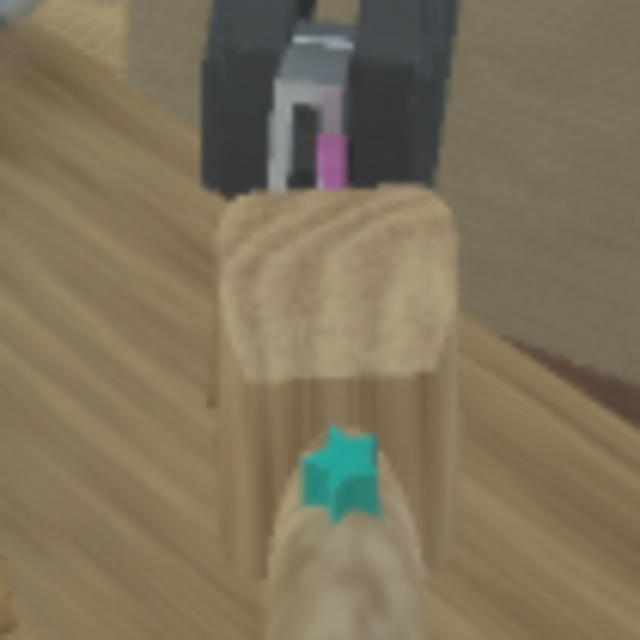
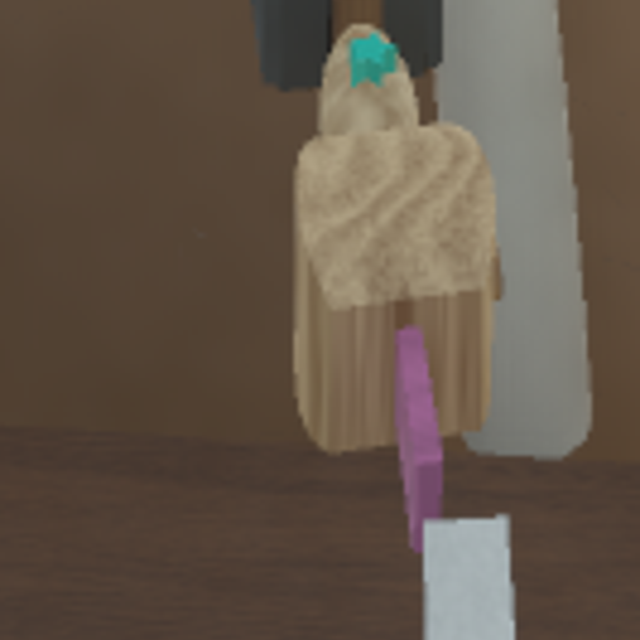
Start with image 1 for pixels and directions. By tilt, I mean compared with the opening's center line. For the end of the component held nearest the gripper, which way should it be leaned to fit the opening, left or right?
left
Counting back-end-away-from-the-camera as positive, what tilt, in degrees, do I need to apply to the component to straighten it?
-14 degrees
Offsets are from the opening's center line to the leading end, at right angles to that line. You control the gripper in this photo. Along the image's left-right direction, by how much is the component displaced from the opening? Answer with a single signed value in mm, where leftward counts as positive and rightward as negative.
-2.9 mm
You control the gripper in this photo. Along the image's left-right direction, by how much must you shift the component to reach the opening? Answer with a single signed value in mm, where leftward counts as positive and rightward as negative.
+2.9 mm
